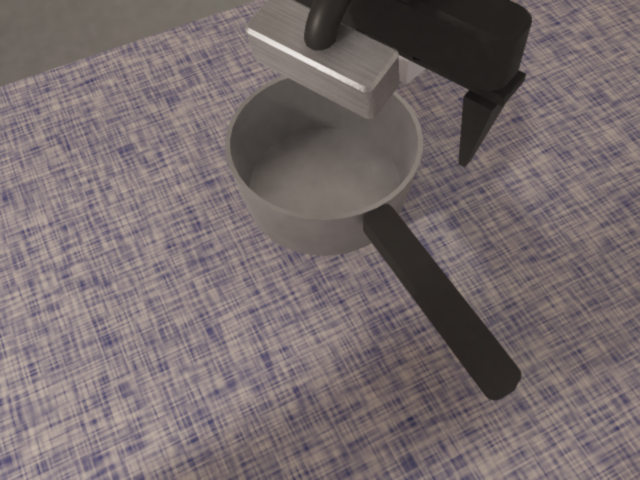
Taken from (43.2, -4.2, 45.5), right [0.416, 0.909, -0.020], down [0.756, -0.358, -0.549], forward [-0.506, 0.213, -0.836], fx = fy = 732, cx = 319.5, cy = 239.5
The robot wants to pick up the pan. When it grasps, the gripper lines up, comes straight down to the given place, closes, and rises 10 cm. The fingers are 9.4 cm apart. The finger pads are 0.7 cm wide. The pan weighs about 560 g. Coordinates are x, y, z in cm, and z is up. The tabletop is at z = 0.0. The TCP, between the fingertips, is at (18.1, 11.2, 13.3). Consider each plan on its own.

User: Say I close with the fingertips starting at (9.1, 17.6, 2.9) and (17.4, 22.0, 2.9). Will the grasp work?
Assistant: No

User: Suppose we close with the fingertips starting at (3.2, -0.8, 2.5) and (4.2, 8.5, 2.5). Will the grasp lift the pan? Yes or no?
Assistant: No
